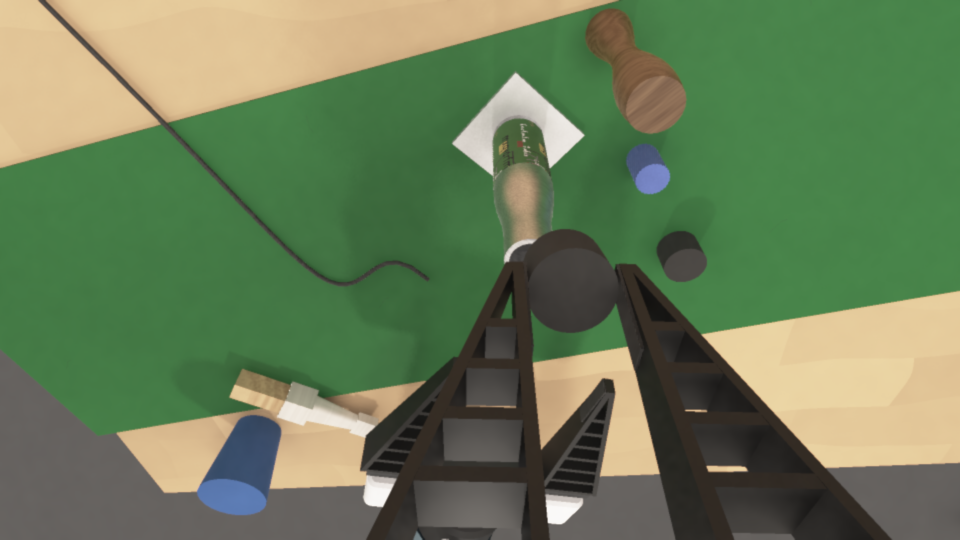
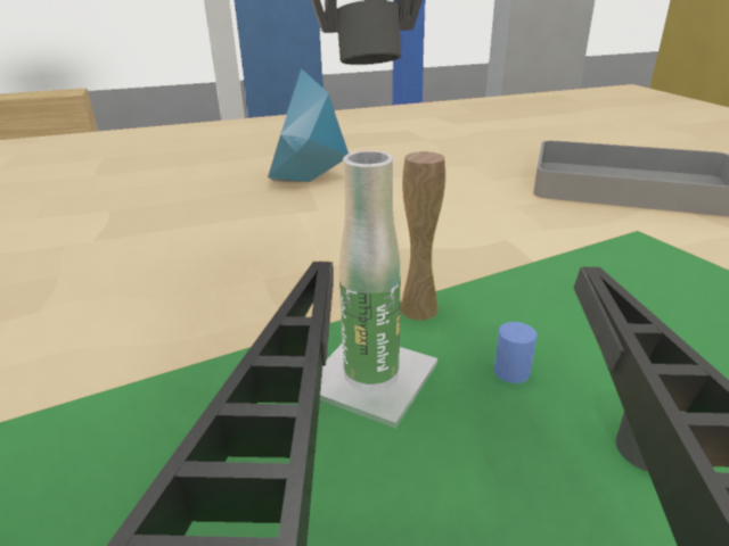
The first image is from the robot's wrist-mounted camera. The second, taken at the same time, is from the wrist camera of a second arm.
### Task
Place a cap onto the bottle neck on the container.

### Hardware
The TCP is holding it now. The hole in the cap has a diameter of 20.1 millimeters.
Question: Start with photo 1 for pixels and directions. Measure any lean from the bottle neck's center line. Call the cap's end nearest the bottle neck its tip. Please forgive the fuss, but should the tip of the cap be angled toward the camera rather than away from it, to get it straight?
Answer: Yes

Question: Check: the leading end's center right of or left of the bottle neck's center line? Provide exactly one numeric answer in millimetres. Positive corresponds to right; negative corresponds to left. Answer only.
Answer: 9.6

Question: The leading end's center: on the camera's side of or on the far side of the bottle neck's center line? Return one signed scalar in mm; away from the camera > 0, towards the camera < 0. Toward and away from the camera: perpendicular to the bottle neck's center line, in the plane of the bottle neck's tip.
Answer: -18.9

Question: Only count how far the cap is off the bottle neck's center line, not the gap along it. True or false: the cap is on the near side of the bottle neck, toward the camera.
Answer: True

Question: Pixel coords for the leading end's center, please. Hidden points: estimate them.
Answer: (563, 268)

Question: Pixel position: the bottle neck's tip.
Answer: (530, 261)

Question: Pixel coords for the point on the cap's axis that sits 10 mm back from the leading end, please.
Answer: (568, 280)

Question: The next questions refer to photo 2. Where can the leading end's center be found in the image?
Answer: (370, 59)

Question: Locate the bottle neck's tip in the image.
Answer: (368, 157)

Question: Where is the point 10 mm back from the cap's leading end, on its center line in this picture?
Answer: (368, 30)

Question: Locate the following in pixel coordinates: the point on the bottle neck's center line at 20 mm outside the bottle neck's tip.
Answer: (367, 101)

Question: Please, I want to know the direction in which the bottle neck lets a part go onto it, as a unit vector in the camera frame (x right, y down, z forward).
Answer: [0.02, 0.87, 0.49]

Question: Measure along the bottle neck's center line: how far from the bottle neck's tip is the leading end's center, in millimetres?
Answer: 30.4 mm

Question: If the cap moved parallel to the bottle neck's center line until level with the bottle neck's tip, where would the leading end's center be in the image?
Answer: (371, 141)

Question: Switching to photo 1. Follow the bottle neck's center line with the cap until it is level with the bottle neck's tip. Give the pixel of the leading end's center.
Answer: (552, 210)
